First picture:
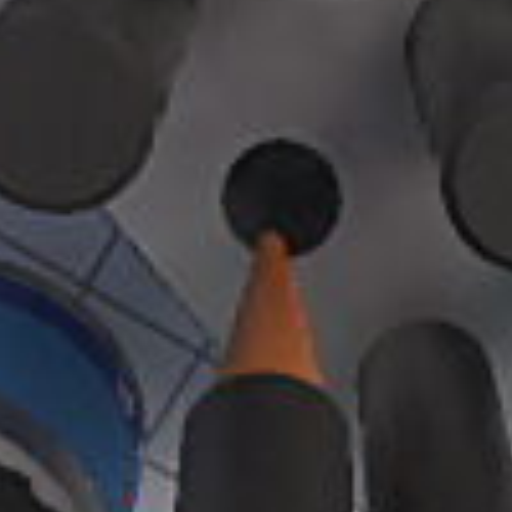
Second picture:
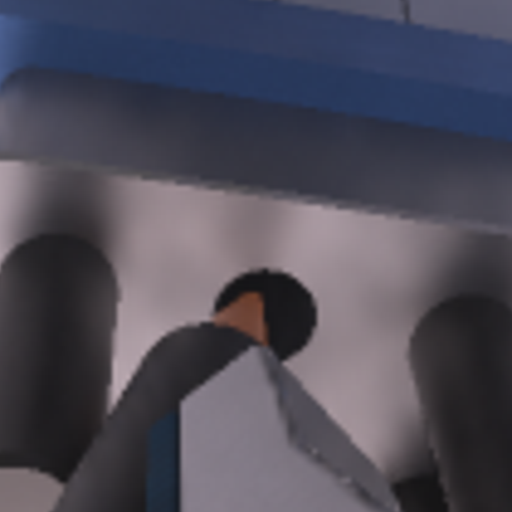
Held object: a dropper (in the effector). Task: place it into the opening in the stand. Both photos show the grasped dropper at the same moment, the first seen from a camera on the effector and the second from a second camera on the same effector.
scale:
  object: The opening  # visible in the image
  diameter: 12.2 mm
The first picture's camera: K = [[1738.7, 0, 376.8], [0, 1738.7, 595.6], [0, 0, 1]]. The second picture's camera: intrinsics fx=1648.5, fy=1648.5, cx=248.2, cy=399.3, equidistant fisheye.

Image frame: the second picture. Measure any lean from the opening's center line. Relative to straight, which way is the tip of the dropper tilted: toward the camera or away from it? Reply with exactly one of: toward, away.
away

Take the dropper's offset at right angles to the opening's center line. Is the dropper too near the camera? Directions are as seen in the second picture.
Yes

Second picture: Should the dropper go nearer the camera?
No

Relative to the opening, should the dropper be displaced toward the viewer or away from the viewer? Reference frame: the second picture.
Away from the viewer

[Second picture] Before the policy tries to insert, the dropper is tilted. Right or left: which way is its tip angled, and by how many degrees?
Right, 8 degrees

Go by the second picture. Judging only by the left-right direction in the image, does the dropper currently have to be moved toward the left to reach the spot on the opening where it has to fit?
No

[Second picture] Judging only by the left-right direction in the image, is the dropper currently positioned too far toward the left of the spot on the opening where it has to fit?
Yes

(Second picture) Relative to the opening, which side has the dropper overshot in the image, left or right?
Left
